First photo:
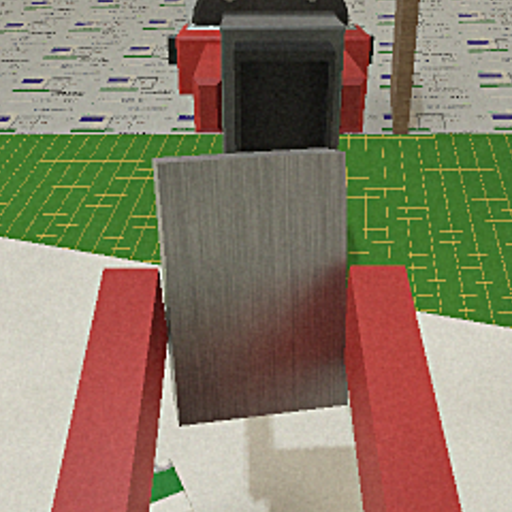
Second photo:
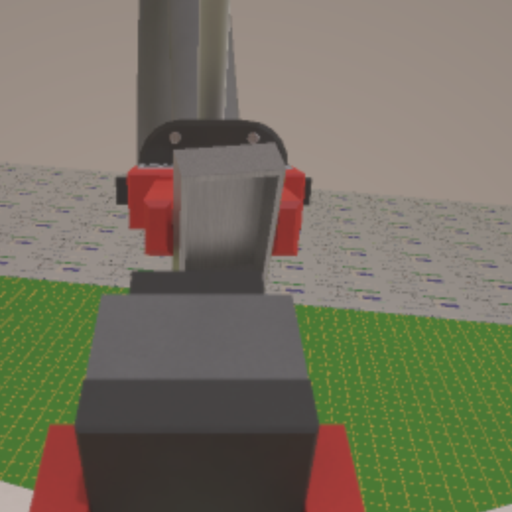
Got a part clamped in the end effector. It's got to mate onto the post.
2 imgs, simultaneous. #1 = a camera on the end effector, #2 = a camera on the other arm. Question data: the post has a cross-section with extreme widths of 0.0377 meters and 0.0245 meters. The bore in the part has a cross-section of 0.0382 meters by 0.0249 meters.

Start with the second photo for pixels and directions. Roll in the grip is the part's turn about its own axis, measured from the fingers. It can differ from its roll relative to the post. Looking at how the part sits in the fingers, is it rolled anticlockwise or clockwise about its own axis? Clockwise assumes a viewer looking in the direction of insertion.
anticlockwise

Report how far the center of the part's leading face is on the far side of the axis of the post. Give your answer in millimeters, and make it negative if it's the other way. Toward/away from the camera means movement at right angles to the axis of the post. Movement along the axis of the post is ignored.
8.8

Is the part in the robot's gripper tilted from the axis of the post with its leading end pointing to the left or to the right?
right

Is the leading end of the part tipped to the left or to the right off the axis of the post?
right

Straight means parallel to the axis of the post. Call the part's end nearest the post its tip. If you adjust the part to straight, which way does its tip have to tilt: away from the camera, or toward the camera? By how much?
Toward the camera, 13 degrees

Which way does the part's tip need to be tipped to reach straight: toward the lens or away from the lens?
Toward the lens, by 13°.

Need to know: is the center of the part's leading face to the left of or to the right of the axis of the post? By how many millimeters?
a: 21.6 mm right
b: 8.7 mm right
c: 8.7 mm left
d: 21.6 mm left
b

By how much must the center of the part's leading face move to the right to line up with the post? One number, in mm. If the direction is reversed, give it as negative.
-8.7
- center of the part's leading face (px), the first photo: [245, 276]
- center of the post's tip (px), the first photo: [283, 129]
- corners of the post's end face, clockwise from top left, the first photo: [233, 50], [335, 50], [328, 200], [235, 200]
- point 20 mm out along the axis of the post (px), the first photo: [286, 151]
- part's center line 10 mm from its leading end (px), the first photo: [256, 290]
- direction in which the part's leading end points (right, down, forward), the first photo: [-0.20, -0.28, 0.94]
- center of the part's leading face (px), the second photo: [228, 239]
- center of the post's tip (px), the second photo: [196, 353]
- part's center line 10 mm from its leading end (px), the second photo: [220, 217]
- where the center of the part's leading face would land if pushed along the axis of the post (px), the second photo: [238, 385]
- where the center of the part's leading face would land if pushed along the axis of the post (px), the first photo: [247, 162]
